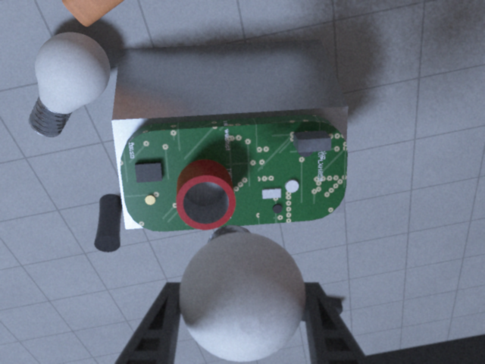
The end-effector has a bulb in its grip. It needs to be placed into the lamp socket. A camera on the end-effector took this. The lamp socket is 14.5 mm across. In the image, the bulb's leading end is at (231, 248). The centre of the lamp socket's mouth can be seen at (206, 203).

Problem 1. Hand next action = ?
Swing the bulb's back end 9° to the far side, pivoting on its leading end. Shift the bulb 5.7 mm left and 2.0 mm to the near side. Then guide it straight in.
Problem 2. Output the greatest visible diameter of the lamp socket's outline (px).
46 px
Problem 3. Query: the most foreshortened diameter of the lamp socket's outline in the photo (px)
42 px
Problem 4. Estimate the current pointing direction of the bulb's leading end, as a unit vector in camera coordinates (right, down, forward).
[-0.10, -0.21, 0.97]
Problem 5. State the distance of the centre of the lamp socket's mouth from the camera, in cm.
17.0 cm
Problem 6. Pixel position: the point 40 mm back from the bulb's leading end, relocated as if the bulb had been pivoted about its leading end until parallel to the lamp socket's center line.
(246, 343)
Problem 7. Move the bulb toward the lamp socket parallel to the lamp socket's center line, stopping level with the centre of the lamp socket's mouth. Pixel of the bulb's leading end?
(224, 206)
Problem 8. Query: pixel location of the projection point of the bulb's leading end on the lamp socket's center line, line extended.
(209, 244)
